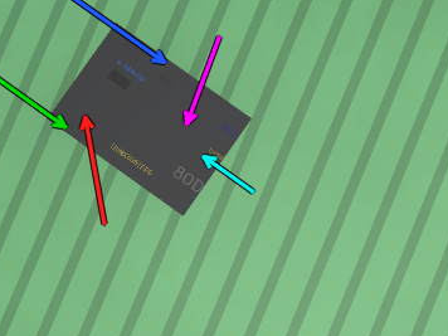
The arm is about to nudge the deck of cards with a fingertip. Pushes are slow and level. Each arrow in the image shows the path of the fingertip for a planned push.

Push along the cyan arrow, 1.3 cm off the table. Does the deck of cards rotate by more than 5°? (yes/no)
no

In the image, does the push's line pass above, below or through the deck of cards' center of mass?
Through it

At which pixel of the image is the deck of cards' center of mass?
[150, 117]

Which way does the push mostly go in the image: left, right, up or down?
left
